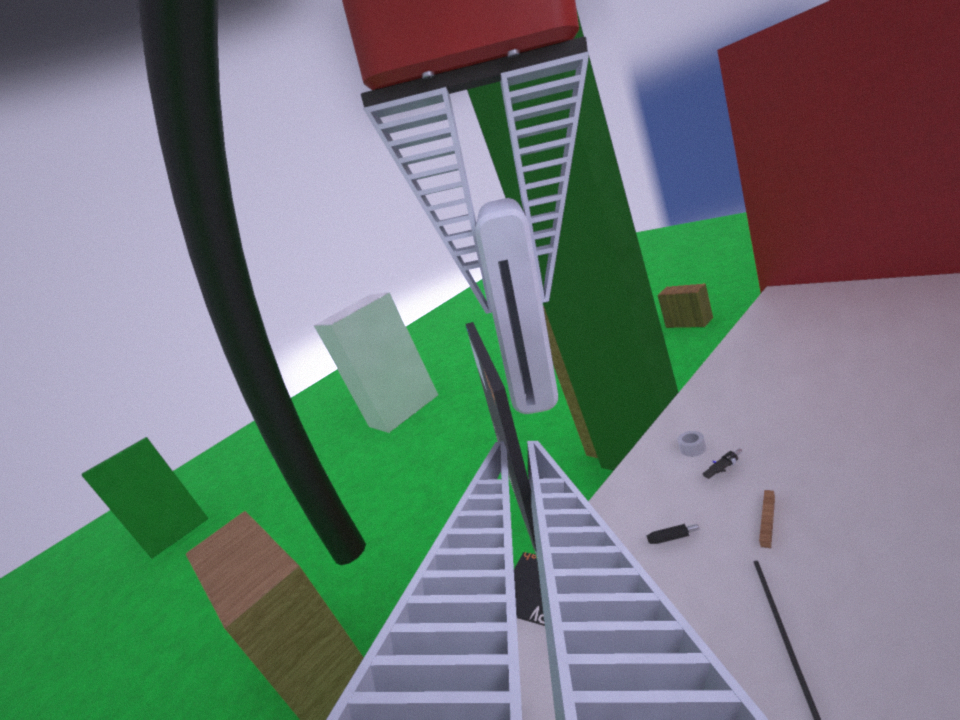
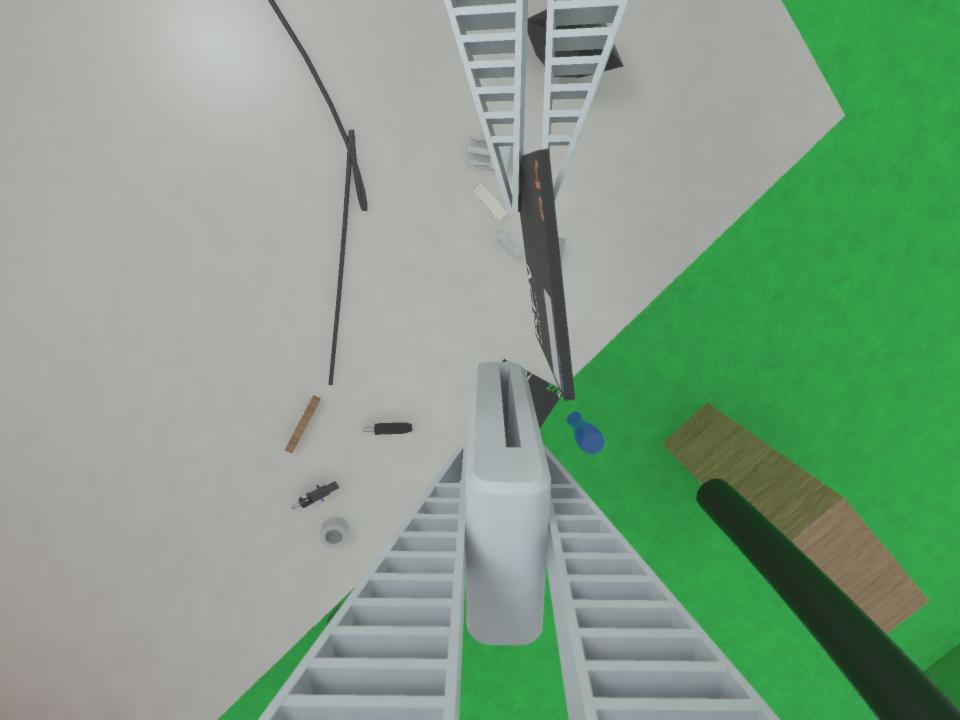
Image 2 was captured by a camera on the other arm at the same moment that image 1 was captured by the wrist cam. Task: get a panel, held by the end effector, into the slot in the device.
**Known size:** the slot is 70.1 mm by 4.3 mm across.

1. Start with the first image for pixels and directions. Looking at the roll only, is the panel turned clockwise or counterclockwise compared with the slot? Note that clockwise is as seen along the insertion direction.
Counterclockwise
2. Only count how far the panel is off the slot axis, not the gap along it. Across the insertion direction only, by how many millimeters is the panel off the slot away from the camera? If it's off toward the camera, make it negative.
+24 mm
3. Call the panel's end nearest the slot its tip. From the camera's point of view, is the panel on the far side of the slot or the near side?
The far side
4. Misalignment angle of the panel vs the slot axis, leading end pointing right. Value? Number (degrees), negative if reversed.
-9
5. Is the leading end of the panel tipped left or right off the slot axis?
Left
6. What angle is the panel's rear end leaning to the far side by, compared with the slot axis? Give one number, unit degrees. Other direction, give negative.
-4
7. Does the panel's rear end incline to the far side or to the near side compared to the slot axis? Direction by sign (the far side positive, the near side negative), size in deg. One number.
-4
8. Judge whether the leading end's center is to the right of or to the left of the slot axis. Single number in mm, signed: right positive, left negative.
-15
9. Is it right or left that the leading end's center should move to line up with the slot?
Right
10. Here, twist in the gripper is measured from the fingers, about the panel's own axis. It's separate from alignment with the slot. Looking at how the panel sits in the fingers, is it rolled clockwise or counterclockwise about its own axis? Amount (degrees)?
Counterclockwise, 12 deg
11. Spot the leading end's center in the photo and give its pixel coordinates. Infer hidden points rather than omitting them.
[488, 393]
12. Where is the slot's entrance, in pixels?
[517, 337]
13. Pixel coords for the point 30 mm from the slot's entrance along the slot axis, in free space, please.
[522, 364]
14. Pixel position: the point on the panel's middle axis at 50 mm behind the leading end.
[509, 447]
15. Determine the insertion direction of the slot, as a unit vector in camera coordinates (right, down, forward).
[0.02, -0.39, 0.92]
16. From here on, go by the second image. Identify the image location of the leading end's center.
[552, 362]
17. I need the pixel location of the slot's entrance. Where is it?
[507, 398]
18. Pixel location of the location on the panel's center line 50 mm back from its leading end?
[536, 231]
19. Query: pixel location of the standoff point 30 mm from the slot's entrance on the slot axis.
[509, 314]
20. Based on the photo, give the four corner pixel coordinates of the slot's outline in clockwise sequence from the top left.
[499, 364], [509, 364], [521, 447], [506, 447]
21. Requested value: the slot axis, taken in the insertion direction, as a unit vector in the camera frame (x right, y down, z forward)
[0.00, 0.95, 0.32]
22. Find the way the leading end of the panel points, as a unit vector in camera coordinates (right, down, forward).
[0.16, 0.92, 0.35]
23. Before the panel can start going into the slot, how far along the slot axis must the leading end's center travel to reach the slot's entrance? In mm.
6 mm
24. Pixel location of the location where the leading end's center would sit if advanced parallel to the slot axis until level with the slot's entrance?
[551, 376]
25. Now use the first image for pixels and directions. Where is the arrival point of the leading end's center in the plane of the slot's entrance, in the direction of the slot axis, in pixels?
[488, 387]
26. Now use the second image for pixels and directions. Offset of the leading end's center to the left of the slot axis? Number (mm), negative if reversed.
-16
